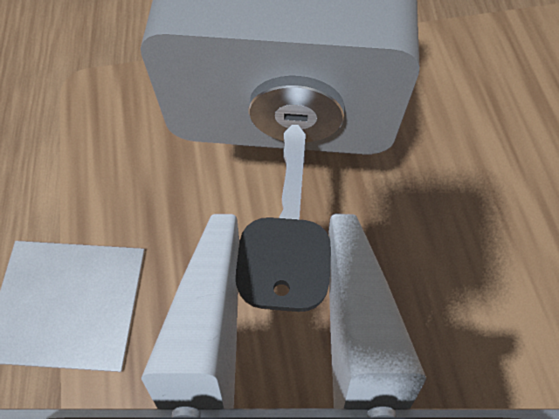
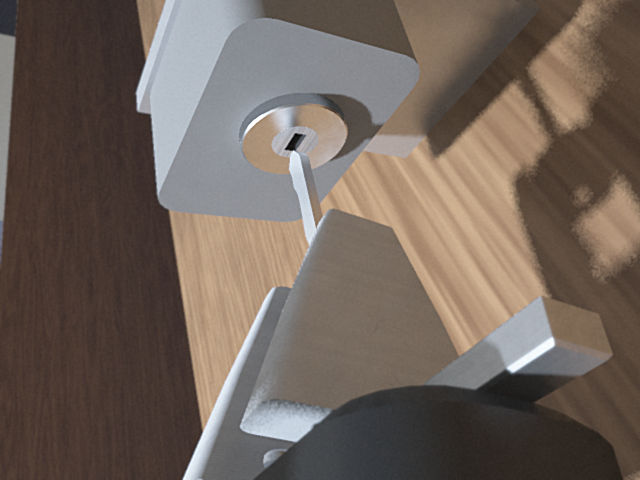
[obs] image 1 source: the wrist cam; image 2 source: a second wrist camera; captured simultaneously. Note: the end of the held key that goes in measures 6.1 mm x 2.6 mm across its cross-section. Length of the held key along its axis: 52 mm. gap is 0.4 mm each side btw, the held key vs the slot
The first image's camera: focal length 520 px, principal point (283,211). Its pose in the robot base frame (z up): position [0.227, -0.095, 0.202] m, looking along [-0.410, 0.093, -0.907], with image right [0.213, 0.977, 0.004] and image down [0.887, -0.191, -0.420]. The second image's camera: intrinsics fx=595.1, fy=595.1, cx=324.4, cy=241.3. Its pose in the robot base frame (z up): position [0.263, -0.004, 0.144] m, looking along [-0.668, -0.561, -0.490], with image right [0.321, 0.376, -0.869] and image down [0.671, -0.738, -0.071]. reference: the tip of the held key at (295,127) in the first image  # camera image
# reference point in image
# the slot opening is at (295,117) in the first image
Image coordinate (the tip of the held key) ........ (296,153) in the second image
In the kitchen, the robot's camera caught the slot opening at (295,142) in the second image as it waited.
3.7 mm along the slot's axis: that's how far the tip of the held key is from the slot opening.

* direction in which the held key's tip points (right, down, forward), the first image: [0.08, -0.90, 0.42]
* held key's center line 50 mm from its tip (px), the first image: (280,299)
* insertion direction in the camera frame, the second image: [-0.20, -0.86, 0.47]
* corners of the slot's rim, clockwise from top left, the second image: (294,132), (306,134), (295,151), (283,149)
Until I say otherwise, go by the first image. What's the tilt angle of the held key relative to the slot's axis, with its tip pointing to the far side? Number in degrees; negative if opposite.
0
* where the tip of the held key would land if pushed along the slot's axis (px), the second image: (294,142)
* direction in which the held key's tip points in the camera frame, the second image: [-0.20, -0.86, 0.48]
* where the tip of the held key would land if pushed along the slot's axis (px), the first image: (296,116)
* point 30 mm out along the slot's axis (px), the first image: (287,211)
